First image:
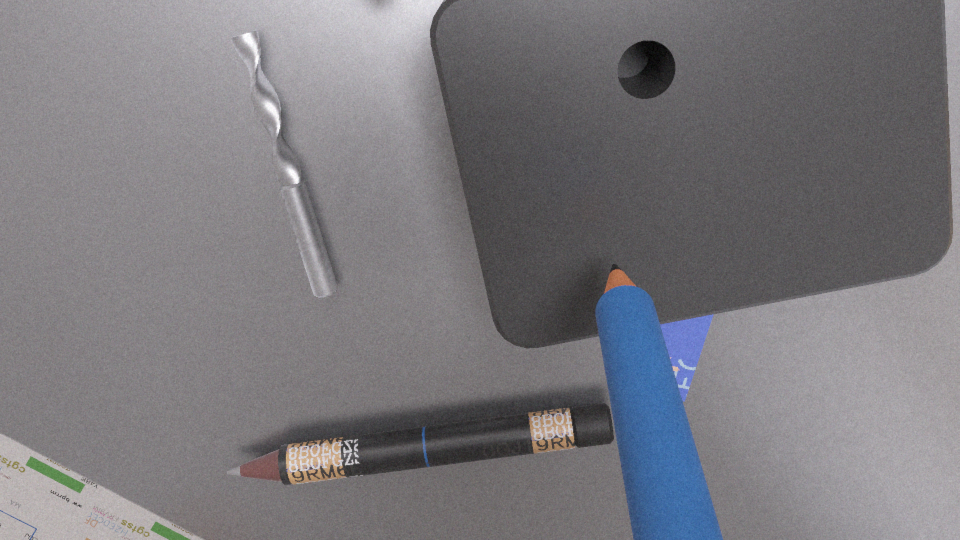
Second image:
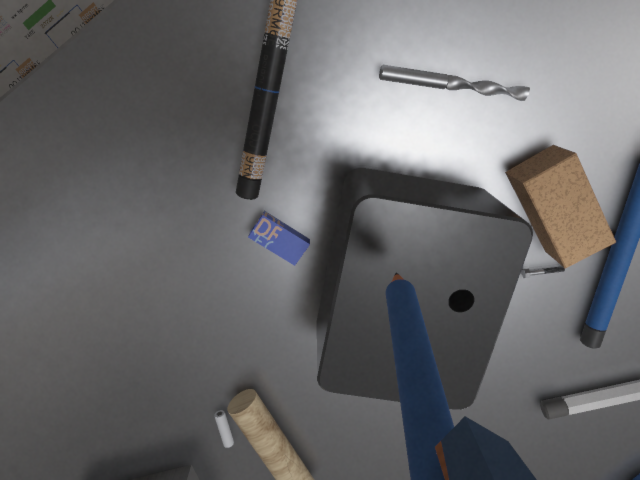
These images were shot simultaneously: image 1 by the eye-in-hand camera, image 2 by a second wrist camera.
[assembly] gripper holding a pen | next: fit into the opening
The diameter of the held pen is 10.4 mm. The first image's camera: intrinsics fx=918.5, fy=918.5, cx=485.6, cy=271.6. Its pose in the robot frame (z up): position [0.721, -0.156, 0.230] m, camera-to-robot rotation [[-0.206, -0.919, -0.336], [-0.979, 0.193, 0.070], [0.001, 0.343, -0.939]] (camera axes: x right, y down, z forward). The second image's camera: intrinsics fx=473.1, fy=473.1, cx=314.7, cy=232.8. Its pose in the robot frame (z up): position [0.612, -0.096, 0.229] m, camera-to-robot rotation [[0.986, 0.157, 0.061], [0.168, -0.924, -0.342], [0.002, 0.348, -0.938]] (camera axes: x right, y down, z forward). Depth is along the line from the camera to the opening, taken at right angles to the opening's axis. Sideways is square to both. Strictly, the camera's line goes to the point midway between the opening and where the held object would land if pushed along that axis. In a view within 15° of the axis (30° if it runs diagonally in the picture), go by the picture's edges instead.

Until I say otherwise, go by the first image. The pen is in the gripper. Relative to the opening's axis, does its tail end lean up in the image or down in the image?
Down

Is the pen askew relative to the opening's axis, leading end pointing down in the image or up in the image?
Up

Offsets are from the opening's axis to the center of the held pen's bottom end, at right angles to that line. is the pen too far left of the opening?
yes

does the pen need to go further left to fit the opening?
no

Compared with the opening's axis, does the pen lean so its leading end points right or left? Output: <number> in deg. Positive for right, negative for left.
1

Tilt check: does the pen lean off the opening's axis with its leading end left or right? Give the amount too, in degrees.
Right, 1 degree

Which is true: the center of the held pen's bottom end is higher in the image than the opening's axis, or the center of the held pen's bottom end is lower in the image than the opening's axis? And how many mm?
Lower, 35.8 mm

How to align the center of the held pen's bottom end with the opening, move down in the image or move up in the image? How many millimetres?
Up, 35.8 mm
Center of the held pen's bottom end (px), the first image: (614, 266)
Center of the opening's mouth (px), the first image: (646, 69)
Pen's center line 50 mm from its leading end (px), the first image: (649, 416)
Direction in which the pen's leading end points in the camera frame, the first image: [0.03, -0.44, 0.90]
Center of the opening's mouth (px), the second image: (461, 301)
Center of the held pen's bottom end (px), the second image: (396, 273)
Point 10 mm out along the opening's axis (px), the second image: (468, 312)
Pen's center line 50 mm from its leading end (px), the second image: (409, 337)
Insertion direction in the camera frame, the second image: [0.00, -0.35, 0.94]
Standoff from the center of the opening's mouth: 12.7 mm
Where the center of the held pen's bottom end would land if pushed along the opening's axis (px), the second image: (391, 260)
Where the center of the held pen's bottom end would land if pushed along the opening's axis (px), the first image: (606, 245)
